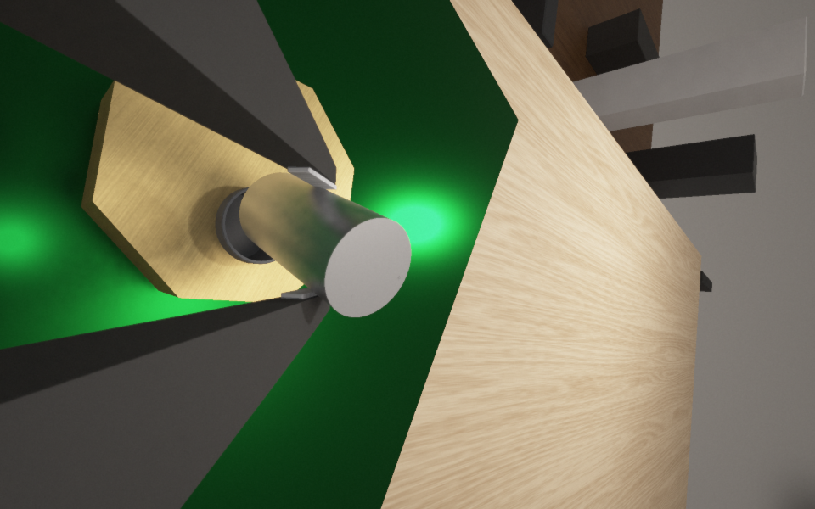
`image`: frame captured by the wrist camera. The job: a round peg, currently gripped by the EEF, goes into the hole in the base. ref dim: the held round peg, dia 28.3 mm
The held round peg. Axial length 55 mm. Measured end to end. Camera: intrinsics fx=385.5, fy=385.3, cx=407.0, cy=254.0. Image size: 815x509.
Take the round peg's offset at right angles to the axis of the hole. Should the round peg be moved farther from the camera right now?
Yes
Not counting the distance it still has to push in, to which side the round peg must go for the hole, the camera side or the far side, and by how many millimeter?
To the far side, 1.9 mm.
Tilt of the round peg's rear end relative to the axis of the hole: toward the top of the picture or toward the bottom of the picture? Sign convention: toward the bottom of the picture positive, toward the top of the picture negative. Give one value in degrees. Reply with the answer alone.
19
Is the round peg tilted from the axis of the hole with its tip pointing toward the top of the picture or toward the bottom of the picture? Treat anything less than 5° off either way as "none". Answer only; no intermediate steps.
up
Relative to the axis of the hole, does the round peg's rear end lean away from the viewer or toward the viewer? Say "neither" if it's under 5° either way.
neither
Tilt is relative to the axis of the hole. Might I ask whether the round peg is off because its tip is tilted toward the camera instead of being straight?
No
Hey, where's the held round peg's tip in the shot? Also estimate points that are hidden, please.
(279, 211)
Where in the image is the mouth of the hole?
(262, 225)
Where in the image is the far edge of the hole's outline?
(294, 222)
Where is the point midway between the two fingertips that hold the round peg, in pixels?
(325, 238)
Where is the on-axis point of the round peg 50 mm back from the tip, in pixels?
(361, 262)
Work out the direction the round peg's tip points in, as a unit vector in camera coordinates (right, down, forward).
[-0.66, -0.35, 0.66]
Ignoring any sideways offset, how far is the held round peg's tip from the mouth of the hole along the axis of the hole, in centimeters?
1.91 cm
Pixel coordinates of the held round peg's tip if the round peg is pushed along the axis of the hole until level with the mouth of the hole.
(256, 214)
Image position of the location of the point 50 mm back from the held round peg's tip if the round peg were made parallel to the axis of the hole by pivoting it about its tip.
(370, 202)
